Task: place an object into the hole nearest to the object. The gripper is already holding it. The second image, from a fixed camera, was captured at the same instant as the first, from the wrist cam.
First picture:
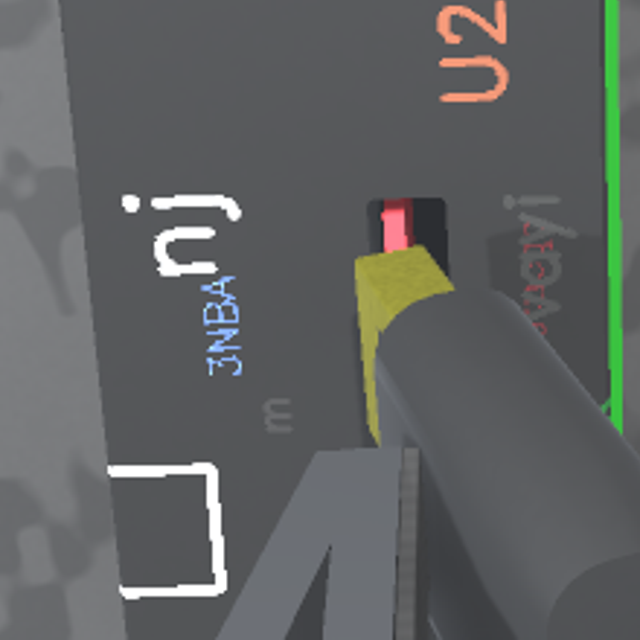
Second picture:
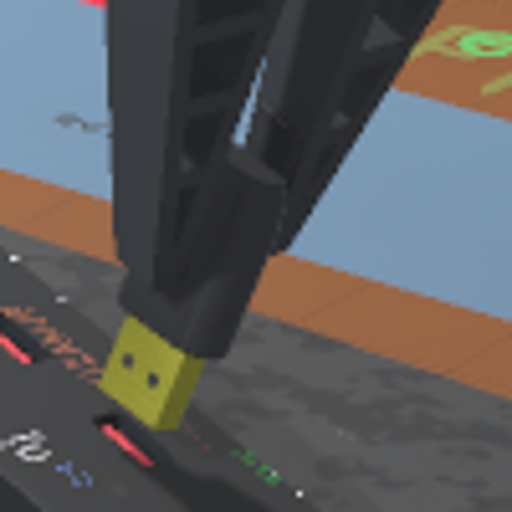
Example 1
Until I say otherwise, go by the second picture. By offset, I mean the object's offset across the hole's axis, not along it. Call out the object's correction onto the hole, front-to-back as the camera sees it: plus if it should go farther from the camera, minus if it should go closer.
+1 mm

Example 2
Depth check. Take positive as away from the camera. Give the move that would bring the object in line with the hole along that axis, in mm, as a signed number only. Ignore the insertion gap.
+1

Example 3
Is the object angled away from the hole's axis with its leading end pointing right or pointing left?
left

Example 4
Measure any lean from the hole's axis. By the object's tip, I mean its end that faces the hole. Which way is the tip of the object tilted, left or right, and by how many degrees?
Left, 12.6 degrees

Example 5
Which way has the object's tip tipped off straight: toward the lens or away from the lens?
Toward the lens, by 13.9°.

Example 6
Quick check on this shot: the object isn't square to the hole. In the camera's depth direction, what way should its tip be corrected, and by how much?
Away from the camera, 13.9°
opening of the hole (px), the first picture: [410, 286]
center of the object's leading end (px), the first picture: [395, 337]
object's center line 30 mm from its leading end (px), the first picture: [570, 607]
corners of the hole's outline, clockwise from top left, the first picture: [366, 199], [445, 196], [453, 371], [376, 374]
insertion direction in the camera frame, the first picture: [-0.02, -0.31, 0.95]
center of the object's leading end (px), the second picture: [136, 409]
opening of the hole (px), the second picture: [132, 438]
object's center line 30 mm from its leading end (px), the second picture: [220, 207]
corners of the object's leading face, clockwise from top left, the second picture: [96, 387], [120, 388], [177, 431], [153, 431]
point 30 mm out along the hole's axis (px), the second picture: [164, 246]
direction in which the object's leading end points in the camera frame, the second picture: [-0.39, 0.86, 0.32]
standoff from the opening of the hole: 5 mm
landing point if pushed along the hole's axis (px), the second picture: [131, 442]
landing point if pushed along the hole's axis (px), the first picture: [398, 296]
